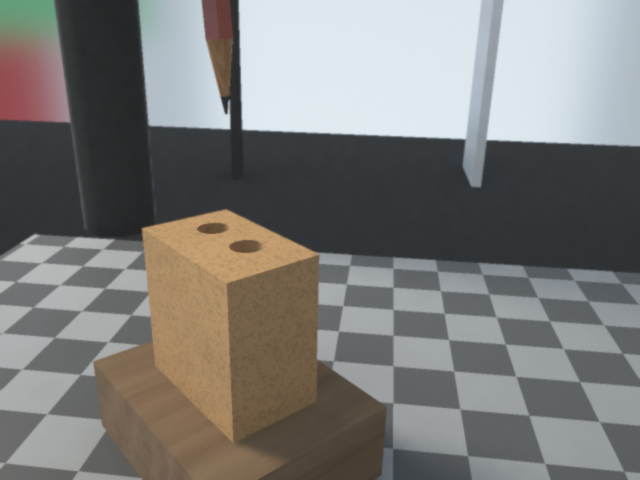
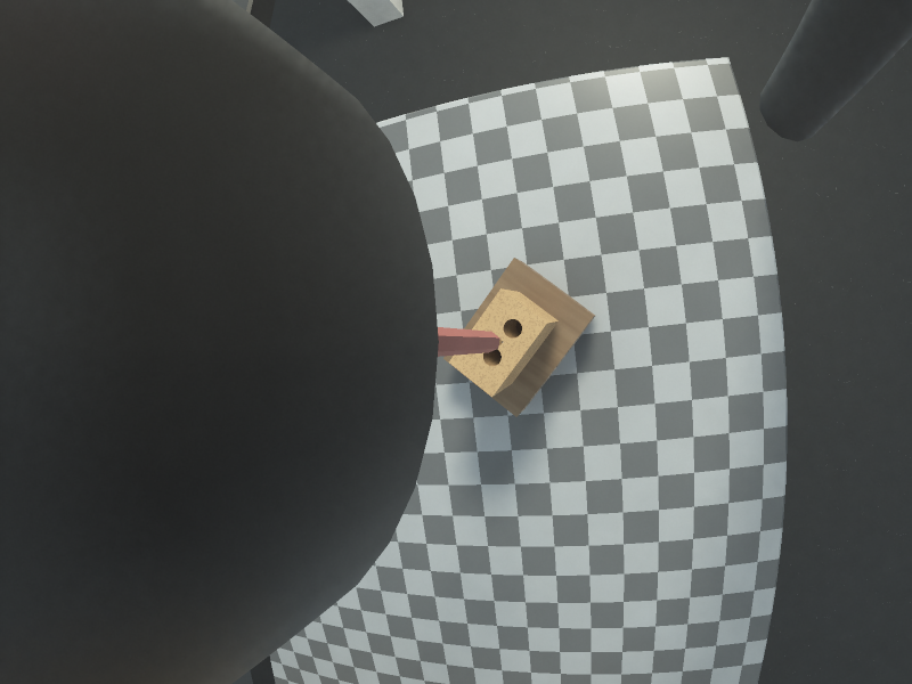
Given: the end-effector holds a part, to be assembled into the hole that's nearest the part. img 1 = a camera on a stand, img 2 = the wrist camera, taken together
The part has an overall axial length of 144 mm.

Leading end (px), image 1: (226, 114)
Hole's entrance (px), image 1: (213, 228)
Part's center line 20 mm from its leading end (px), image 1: (220, 48)
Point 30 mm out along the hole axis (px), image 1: (208, 140)
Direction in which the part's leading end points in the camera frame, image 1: [0.04, 0.93, 0.35]
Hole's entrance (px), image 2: (512, 328)
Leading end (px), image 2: (502, 342)
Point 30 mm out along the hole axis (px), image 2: (500, 330)
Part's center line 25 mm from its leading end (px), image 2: (489, 342)
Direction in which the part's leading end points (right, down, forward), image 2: [0.32, 0.00, 0.95]
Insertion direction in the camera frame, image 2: [0.32, -0.06, 0.94]
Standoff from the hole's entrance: 38.1 mm
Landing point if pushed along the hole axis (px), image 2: (517, 337)
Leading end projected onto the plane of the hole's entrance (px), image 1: (230, 226)

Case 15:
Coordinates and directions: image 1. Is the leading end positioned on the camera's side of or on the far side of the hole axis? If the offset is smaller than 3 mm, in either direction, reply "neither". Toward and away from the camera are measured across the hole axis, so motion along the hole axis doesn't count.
neither

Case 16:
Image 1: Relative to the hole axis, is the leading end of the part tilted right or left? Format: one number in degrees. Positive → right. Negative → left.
3.3

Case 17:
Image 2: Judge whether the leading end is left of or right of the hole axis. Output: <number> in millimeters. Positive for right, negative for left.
3.0

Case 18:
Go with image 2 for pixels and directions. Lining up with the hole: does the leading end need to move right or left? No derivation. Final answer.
Left
